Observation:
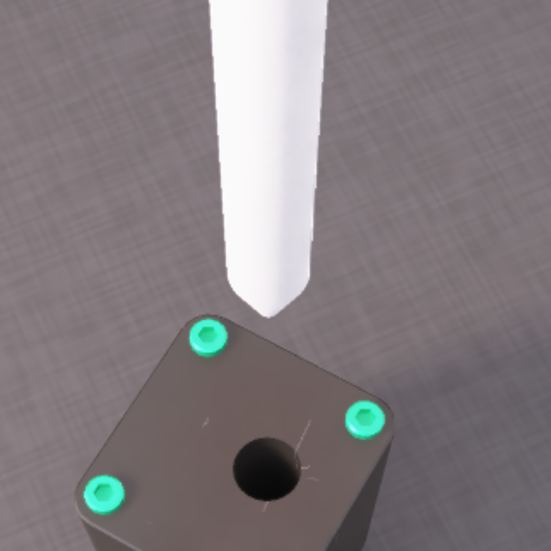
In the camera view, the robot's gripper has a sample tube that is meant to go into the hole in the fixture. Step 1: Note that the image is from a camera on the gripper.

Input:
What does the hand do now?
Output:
Shift the sample tube 5.4 mm towards the camera. Then push it straight in.

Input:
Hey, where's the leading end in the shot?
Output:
(268, 308)

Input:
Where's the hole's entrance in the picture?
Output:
(267, 469)

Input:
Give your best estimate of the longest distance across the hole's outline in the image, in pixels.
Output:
68 px

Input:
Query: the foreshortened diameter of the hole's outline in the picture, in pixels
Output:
63 px

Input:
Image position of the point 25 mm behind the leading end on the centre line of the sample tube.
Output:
(268, 193)

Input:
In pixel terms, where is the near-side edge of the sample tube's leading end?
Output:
(268, 317)

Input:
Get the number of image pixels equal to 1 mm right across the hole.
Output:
5.8

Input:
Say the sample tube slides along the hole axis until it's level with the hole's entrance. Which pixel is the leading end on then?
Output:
(268, 440)

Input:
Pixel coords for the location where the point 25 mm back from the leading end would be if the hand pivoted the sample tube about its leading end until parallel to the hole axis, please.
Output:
(268, 193)
